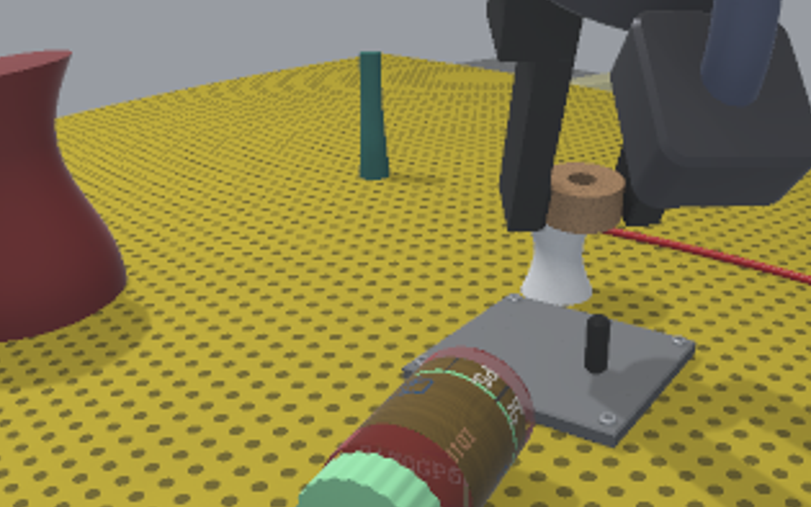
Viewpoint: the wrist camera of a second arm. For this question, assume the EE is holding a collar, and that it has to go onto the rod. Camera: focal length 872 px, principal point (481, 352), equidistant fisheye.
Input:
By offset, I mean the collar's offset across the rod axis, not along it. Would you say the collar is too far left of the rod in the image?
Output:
Yes
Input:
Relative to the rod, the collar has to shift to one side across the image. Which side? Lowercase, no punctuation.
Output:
right
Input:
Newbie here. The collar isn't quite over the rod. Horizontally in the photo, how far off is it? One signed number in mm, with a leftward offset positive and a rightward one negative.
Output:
+9 mm
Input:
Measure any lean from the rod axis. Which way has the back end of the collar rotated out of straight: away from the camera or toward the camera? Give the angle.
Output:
Toward the camera, 7°
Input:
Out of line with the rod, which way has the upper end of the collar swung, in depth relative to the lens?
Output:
Toward the lens
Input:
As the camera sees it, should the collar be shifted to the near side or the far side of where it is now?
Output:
the near side
